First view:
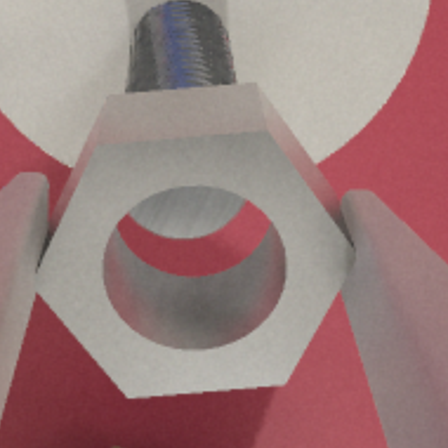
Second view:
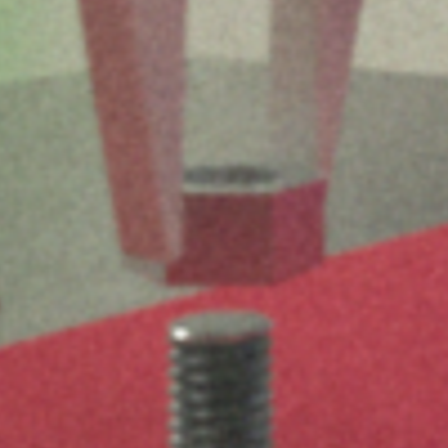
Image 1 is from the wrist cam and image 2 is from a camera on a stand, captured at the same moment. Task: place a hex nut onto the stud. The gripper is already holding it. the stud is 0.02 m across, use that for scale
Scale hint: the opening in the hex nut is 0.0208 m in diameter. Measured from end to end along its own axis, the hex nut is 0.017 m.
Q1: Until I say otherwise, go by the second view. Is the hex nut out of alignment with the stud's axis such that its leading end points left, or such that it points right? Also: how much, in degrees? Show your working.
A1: Leading end at (223, 267)
10 mm back along its center line: (224, 213)
If it were straight, that would be at (222, 213)
The difference has a component of 2.0 px right
At about 5.49 px/mm, that's 2.0 / 5.49 = 0.4 mm
Its tail end leans asin(0.4 / 10) = 2° that way, so its leading end points left
=> 2 degrees left
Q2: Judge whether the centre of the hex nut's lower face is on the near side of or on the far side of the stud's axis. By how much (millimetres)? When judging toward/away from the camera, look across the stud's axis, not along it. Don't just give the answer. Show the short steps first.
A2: The second view: leading end at (223, 267), stud at (220, 322)
The first view: leading end at (193, 205), stud at (183, 181)
Let g be the gap along the axis, d the offset away from the second view's camera, and s the offset to the right in the second view
s ≈ 0.7 mm
In the second view it looks 9.9 mm out along the axis: 0.97 g + 0.23 d = 9.9
In the first view it looks 1.2 mm across the axis (right is positive): -0.8 d - 0.6 s = 1.2
Solving: g = 10.7 mm, d = -2.0 mm
=> 2.0 mm to the near side
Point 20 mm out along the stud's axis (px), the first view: (185, 254)
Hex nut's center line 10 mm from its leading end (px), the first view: (194, 241)
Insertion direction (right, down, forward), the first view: [-0.04, -0.34, 0.94]
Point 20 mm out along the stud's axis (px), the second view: (218, 214)
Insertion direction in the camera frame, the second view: [0.01, 1.00, 0.01]
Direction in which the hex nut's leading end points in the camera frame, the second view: [-0.03, 1.00, 0.02]
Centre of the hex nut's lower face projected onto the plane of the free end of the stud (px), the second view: (224, 324)
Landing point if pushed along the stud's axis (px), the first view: (191, 169)
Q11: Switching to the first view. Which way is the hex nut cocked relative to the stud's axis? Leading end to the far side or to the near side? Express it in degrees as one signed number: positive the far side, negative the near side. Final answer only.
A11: 2
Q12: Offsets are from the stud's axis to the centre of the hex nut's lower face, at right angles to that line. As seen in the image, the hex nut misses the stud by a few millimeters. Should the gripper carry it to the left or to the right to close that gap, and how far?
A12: To the left, 1.2 mm
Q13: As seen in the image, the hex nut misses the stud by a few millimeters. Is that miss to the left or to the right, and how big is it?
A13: To the right, 1.2 mm
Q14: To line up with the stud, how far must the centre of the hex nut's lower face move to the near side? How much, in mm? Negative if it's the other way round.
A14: -1.8
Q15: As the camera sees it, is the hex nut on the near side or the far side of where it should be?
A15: the near side
